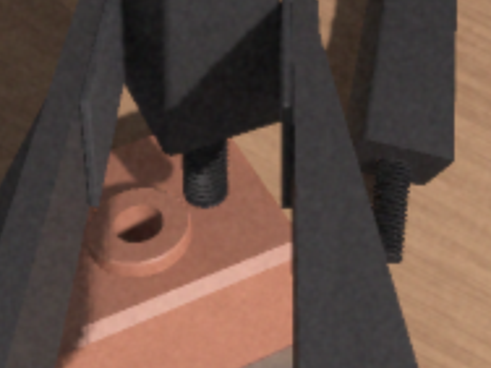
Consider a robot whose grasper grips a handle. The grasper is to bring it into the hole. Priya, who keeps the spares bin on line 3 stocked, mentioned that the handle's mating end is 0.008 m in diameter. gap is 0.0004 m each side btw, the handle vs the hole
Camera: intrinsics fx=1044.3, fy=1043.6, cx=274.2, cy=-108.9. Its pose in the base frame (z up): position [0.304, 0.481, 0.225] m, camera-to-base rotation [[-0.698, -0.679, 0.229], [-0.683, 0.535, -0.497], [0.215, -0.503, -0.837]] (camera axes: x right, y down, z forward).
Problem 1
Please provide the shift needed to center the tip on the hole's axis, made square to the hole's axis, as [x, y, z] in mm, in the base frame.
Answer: [8.3, 8.5, -3.1]
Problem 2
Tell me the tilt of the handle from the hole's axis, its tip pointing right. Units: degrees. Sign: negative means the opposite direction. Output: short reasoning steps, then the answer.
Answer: Tip at x=205, y=192
30 mm back along its center line: x=202, y=52
If it were straight, that would be at x=191, y=51
The difference has a component of 10.1 px right
At about 6.31 px/mm, that's 10.1 / 6.31 = 1.6 mm
Its tail end leans asin(1.6 / 30) = 3° that way, so its tip points left
Answer: -3
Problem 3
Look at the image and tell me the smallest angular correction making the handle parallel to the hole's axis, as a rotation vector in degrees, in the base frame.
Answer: [-1, 2, 2]
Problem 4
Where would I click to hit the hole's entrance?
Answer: x=138, y=223
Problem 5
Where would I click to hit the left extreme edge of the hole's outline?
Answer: x=113, y=227
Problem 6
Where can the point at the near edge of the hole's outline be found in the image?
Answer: x=140, y=242
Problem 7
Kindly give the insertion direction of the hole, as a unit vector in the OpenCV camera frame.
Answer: [0.04, 0.88, 0.47]
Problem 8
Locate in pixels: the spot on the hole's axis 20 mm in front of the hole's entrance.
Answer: x=126, y=135
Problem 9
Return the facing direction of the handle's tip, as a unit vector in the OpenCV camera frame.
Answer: [-0.01, 0.88, 0.47]
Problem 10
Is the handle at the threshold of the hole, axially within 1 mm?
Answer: no
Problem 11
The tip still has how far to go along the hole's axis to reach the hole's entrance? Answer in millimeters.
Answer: 6.7 mm
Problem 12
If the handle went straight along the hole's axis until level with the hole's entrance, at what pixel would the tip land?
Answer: x=208, y=221
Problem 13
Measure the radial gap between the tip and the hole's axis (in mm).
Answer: 12.3 mm
